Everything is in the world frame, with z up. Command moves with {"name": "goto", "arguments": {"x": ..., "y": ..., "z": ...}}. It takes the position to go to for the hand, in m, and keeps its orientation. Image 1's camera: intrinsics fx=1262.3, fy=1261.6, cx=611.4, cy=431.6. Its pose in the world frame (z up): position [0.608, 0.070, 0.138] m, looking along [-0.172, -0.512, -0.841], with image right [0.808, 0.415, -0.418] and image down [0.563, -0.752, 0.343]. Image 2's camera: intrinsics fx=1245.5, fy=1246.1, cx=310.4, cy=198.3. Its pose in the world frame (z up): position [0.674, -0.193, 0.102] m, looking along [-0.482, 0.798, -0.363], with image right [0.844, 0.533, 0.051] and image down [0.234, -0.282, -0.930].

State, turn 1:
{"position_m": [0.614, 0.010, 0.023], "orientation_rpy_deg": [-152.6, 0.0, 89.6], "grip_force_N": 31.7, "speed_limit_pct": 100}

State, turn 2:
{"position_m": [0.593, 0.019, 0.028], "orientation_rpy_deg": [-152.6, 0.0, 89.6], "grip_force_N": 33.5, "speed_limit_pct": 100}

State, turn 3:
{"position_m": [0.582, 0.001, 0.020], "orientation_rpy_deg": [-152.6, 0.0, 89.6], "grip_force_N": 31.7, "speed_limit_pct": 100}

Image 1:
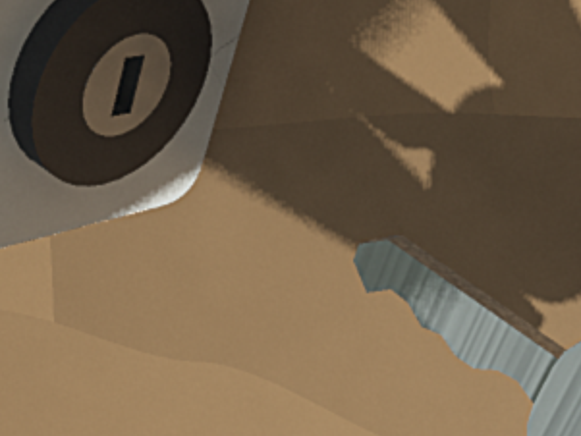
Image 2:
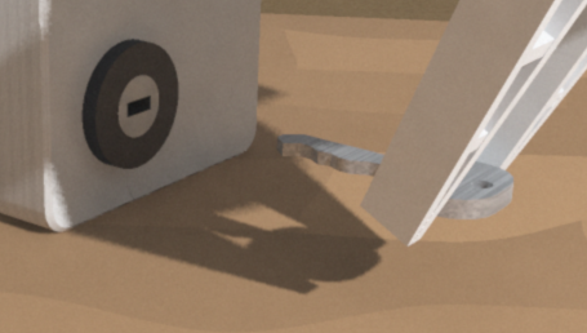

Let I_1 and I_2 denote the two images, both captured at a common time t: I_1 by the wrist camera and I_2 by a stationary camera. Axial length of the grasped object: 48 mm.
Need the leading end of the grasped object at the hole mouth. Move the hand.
{"name": "goto", "arguments": {"x": 0.546, "y": 0.001, "z": 0.020}}
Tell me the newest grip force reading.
31.7 N
